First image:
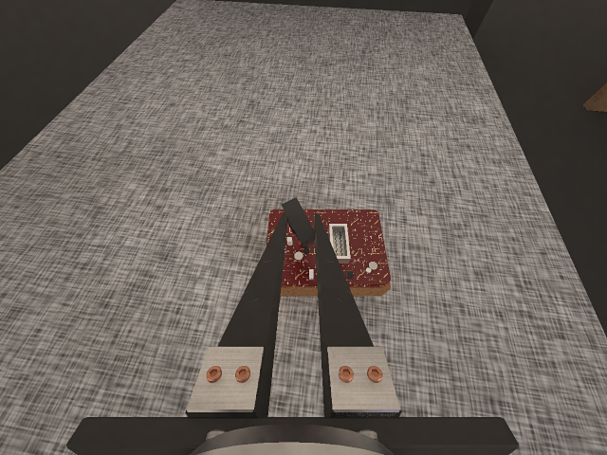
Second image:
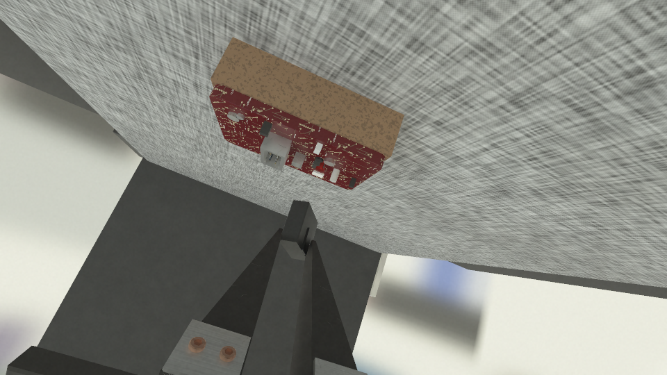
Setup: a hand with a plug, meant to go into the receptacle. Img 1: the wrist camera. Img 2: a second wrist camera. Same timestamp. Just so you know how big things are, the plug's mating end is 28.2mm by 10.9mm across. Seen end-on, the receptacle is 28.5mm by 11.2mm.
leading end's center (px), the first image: (300, 228)
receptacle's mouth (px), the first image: (339, 240)
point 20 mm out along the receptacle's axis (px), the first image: (342, 229)
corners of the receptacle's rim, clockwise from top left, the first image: (331, 226), (344, 226), (347, 256), (333, 256)
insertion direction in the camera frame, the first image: [0.00, 0.50, 0.86]
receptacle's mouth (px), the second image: (271, 160)
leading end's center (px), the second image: (306, 212)
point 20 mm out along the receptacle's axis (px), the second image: (260, 187)
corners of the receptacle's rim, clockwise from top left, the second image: (263, 150), (281, 157), (279, 169), (263, 163)
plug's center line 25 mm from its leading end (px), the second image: (294, 247)
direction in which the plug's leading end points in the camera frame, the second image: [0.22, -0.82, 0.52]
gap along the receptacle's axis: 24.2 mm
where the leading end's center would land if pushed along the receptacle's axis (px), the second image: (318, 178)
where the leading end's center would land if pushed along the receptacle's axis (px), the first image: (300, 241)
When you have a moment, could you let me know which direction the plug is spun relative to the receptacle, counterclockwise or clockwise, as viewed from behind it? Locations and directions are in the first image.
Counterclockwise
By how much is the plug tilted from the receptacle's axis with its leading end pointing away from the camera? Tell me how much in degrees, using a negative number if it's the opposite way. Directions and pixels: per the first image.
+17
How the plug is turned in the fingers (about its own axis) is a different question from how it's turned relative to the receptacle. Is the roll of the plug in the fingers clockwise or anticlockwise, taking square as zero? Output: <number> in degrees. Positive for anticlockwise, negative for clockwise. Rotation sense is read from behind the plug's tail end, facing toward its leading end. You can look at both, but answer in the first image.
+27
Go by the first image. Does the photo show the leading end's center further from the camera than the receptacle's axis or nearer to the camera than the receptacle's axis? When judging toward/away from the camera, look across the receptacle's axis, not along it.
nearer
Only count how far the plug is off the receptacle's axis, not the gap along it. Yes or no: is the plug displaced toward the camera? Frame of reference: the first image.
Yes
